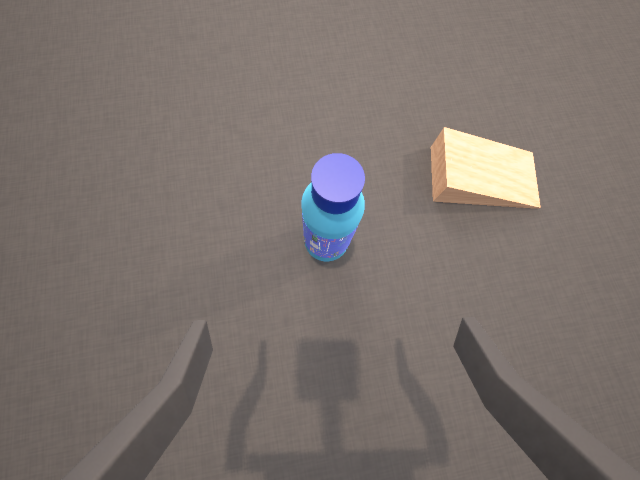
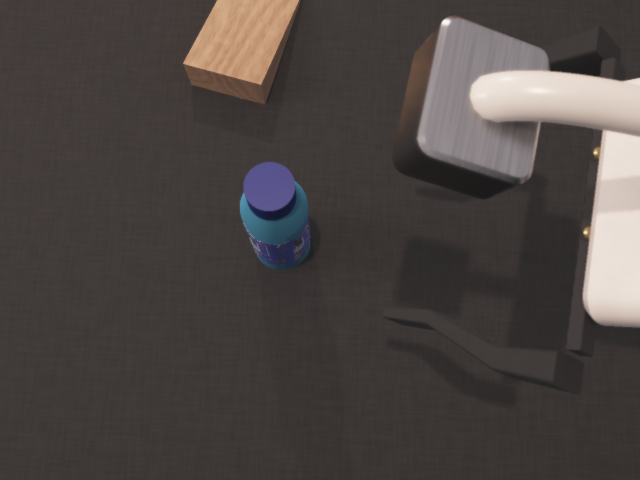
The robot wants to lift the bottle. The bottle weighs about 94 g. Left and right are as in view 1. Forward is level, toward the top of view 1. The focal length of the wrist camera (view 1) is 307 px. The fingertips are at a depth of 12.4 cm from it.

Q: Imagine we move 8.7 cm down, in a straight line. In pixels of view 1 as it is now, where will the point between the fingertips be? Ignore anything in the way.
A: (325, 330)

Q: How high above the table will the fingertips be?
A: 5.0 cm

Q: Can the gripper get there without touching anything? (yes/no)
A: yes
